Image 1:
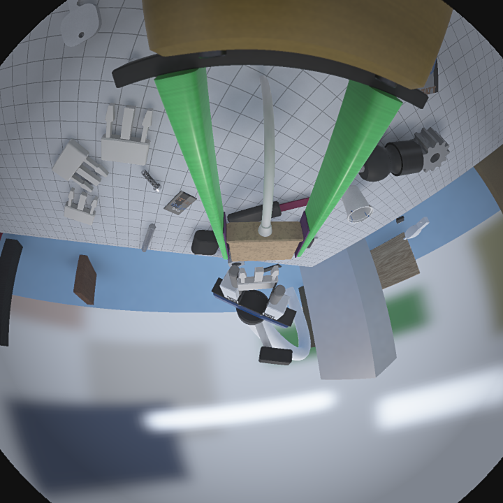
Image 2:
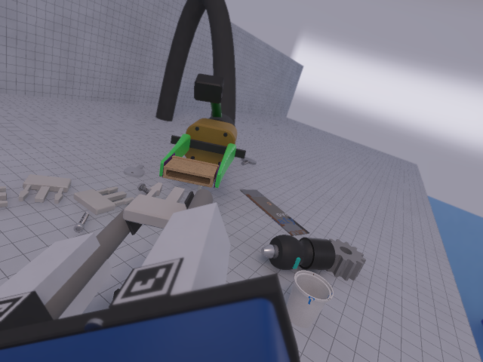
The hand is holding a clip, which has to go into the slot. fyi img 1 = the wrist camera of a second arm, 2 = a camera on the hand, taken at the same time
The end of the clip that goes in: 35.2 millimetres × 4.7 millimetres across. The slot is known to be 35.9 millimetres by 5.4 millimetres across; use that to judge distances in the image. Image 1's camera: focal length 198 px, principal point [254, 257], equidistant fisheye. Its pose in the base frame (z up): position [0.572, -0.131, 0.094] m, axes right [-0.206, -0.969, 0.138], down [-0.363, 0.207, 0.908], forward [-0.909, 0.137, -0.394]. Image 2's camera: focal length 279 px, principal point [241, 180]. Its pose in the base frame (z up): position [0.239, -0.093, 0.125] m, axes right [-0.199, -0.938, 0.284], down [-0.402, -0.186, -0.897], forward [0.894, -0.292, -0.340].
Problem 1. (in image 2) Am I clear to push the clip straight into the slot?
Yes. It's lined up and straight, so slide it straight in.

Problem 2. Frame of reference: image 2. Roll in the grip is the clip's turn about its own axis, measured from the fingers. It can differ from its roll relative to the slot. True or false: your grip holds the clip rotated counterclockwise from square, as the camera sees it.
False

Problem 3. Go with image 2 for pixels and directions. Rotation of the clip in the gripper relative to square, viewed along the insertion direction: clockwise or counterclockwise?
Clockwise

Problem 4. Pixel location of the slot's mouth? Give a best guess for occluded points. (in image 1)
[261, 253]

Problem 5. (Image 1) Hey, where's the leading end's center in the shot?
[259, 269]

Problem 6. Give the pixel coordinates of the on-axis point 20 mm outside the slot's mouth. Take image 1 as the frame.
[259, 265]

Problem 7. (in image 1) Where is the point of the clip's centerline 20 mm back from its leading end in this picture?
[258, 277]

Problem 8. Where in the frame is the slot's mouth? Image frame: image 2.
[188, 177]

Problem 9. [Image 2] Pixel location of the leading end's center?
[179, 190]

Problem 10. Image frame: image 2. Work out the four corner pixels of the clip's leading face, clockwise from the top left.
[157, 182], [202, 192], [200, 198], [157, 188]

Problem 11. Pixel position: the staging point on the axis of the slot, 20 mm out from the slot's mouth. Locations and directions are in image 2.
[182, 185]

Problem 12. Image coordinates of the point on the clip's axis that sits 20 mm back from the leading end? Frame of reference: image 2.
[172, 201]

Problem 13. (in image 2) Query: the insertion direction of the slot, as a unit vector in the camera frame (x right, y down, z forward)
[0.03, -0.33, 0.94]

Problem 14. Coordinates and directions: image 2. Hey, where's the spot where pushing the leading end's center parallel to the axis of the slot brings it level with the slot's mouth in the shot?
[188, 177]

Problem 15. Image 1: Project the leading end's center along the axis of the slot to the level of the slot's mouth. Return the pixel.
[261, 253]
